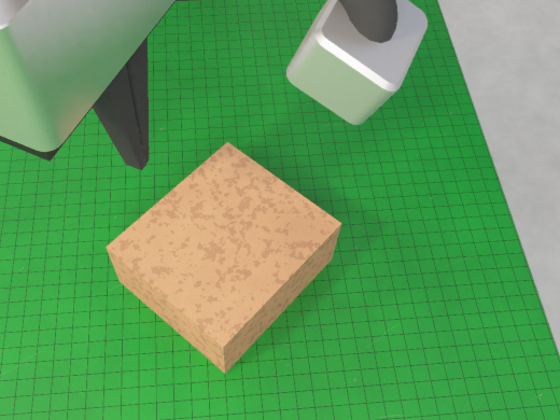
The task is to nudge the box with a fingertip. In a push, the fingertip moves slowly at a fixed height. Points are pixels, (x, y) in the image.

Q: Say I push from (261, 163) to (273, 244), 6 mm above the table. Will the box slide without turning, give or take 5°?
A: No

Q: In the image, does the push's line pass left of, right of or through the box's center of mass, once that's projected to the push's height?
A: Right of it

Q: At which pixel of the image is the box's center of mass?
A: (226, 253)

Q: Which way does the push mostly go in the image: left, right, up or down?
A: down
